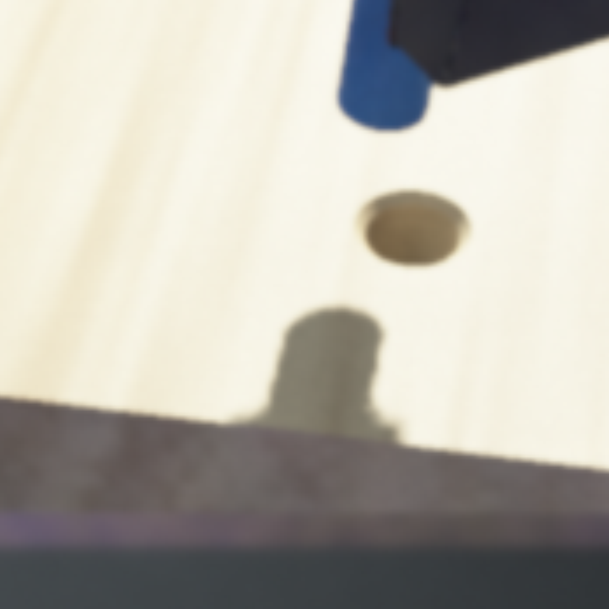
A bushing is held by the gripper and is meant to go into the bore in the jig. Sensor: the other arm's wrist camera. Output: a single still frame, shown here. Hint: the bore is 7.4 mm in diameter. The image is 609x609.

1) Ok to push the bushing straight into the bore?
Not yet. Tilt the bushing's top 5° left and 3° farther from the camera, pivoting on its lower end. Move the bushing 3 mm right and 3 mm closer to the camera. Then guide it straight in.

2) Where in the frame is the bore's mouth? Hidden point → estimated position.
[413, 227]

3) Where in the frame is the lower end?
[382, 101]

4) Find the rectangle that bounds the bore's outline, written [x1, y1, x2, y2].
[364, 196, 461, 260]

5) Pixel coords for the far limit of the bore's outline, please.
[415, 196]

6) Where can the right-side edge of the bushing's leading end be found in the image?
[429, 107]

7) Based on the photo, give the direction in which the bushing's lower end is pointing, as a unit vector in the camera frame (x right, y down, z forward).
[-0.17, 0.84, 0.52]

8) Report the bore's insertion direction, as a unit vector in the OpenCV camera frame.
[-0.09, 0.87, 0.48]

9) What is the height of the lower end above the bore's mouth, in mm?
10

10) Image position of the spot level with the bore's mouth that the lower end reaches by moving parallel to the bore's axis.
[375, 201]
